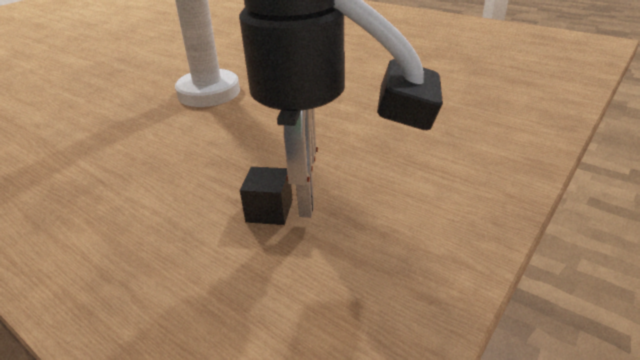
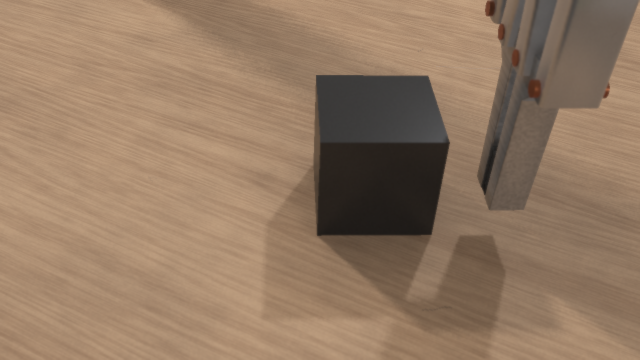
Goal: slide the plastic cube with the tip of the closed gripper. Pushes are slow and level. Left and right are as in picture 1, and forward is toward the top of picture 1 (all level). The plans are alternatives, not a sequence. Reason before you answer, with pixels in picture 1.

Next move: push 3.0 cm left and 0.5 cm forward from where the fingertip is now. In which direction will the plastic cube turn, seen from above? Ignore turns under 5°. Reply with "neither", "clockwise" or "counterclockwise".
Center of mass: (267, 195)
Path: (306, 211) to (273, 209)
Looking along the push, its line passes 1.5 cm left of the center of mass.
Pushing on the left turns it clockwise.
Answer: clockwise

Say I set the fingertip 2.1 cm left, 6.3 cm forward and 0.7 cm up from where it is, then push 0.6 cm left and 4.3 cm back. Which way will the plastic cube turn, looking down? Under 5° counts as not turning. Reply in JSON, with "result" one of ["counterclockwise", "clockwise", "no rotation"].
Center of mass: (267, 195)
Path: (286, 166) to (276, 192)
Looking along the push, its line passes 0.9 cm left of the center of mass.
Pushing on the left turns it clockwise.
Answer: {"result": "clockwise"}

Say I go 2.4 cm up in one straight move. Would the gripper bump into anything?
Path of the gripper's tip: (306, 211) to (305, 190)
Height above the table: 1.5 cm to 3.9 cm
Nothing is in the way.
Answer: No.

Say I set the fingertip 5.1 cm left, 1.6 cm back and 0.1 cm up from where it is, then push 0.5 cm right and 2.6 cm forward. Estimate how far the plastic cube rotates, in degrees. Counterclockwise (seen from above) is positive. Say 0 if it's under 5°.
Center of mass: (267, 195)
Path: (247, 223) to (257, 204)
Looking along the push, its line passes 0.7 cm left of the center of mass.
Pushing on the left turns it clockwise.
Answer: -9

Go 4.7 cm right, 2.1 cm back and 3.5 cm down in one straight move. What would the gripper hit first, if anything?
Path of the gripper's tip: (306, 211) to (359, 253)
Height above the table: 1.5 cm to -2.0 cm
After 2.8 cm, a finger hits the table at (324, 231).
Answer: The table

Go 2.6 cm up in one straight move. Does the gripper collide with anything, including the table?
Path of the gripper's tip: (306, 211) to (305, 188)
Height above the table: 1.5 cm to 4.1 cm
Nothing is in the way.
Answer: No.
